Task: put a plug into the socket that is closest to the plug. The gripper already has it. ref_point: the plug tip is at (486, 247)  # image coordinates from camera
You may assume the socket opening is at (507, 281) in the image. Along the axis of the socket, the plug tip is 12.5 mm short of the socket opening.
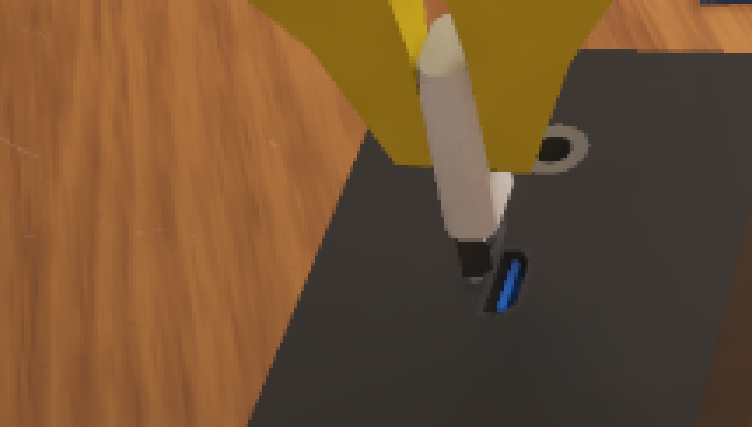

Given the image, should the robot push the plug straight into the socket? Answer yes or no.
No. Swing the plug's rear end 2 degrees left, pivoting on its leading end. Move the plug 2.0 mm right and 4.5 mm away from the camera. Then guide it straight in.
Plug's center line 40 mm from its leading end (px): (452, 58)
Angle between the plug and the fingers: 0 degrees
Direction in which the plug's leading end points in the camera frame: [0.19, 0.74, 0.65]
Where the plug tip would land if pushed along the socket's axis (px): (500, 302)
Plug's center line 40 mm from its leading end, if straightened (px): (441, 56)
